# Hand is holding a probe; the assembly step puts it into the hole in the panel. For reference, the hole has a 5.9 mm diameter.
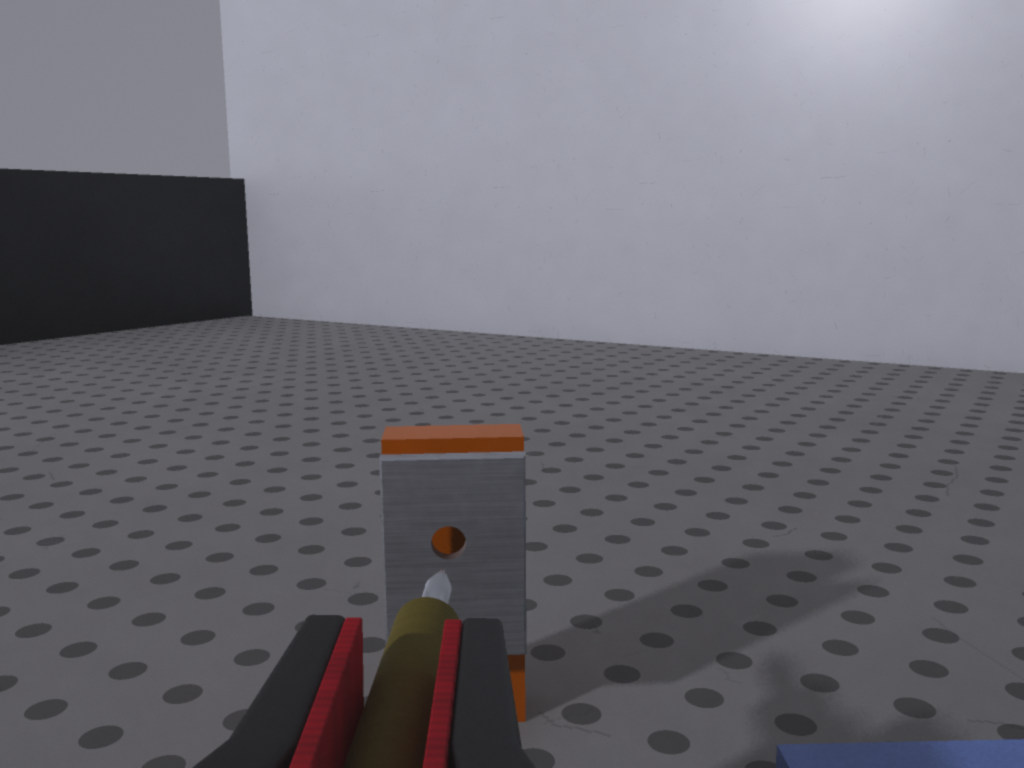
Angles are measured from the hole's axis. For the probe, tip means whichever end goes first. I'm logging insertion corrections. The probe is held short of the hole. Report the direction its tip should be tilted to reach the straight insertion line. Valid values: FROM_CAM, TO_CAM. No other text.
FROM_CAM
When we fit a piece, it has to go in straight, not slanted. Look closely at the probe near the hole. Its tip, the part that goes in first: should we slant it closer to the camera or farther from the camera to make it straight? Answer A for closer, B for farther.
B
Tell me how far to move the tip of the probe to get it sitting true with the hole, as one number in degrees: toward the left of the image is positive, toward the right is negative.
6°
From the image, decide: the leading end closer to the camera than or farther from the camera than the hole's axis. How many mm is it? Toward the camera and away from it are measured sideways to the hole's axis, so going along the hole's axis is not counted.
Closer, 1.3 mm
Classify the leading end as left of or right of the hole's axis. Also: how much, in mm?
Left, 0.8 mm
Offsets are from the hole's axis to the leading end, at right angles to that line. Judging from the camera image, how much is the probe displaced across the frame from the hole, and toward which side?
0.8 mm toward the left
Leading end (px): (442, 571)
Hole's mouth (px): (448, 542)
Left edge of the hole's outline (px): (431, 542)
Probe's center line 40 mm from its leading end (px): (400, 727)
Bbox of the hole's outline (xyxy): [431, 526, 466, 559]
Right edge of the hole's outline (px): (466, 543)
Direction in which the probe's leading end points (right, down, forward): [0.04, -0.22, 0.97]
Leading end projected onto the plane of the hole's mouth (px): (444, 535)
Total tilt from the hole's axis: 6°
